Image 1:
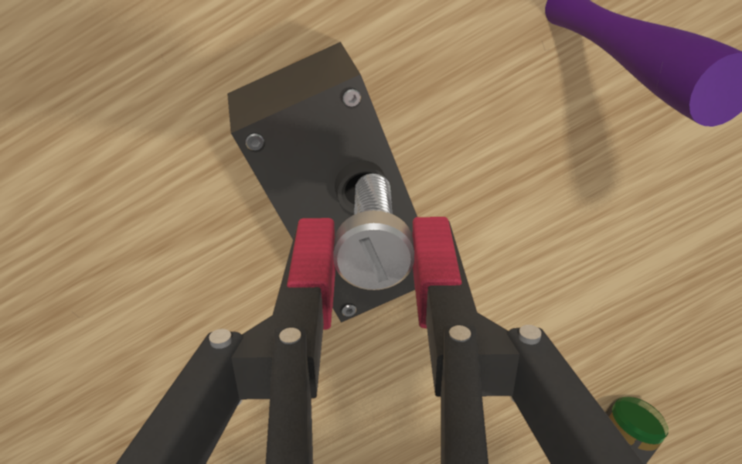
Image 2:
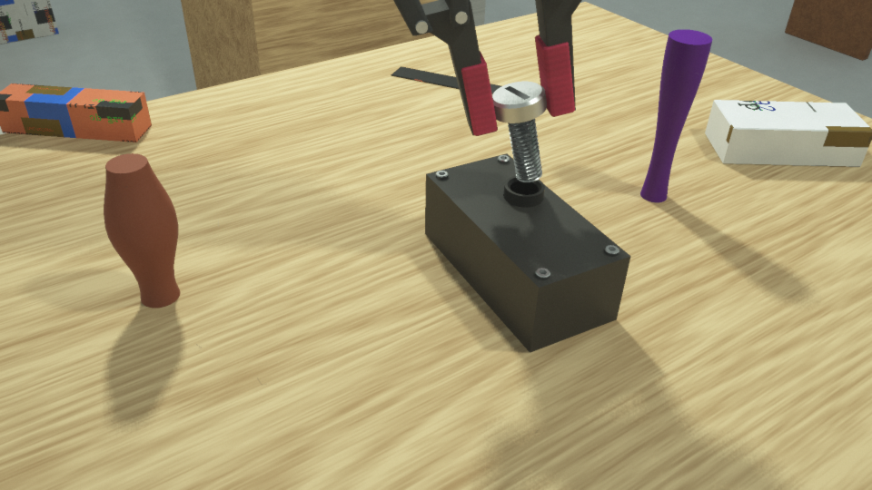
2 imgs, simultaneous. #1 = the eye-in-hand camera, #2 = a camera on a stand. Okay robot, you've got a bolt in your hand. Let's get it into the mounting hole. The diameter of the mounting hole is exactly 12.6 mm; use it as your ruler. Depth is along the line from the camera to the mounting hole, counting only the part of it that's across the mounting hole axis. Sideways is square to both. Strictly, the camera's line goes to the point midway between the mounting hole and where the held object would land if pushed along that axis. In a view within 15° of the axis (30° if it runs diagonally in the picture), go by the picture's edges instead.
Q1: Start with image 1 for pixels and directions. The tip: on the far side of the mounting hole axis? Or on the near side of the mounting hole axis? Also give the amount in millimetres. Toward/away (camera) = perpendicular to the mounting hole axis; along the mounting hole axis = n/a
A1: Near side, 2 mm
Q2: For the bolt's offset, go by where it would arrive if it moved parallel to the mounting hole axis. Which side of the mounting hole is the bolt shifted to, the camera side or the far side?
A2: The camera side, 2 mm.
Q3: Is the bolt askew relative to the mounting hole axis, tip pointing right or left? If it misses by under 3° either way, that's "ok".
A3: Right
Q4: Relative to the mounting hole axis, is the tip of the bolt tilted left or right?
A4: Right
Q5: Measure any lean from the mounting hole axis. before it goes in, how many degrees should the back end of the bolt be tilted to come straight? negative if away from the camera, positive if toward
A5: -6°
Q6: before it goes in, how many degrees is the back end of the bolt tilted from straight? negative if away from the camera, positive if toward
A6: +6°
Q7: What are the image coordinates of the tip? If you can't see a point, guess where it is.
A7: [372, 188]
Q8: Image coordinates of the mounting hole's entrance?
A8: [363, 191]
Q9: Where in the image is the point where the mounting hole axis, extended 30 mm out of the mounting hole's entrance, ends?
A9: [384, 241]
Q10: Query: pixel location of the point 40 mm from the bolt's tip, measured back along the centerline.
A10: [373, 258]
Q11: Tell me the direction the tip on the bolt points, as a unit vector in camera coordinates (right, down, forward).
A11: [0.00, -0.55, 0.84]
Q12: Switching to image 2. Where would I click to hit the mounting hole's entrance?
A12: [524, 185]
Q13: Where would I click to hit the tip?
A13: [529, 175]
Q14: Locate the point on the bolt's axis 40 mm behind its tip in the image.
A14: [517, 94]
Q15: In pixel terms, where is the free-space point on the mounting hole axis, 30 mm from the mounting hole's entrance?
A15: [531, 124]
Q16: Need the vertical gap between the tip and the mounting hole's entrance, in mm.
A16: 3 mm
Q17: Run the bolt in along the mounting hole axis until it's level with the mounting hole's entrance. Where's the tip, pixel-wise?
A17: [528, 182]
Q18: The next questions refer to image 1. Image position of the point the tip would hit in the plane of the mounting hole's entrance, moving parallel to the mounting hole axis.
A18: [370, 183]
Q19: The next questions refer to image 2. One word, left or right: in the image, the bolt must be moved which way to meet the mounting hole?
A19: left
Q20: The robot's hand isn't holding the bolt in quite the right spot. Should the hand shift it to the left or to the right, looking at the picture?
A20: It should shift it to the left.
